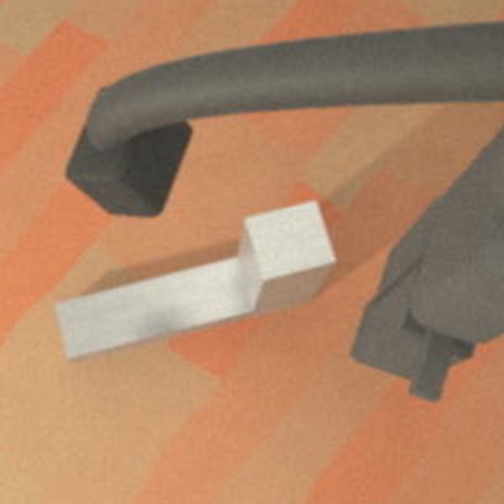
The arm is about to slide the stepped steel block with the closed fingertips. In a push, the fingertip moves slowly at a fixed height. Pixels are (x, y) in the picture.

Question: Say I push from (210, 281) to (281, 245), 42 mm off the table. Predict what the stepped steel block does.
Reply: It slides along with almost no turn.

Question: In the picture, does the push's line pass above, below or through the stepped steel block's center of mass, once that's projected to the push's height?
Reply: Through it

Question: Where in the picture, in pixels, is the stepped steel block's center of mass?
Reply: (227, 284)
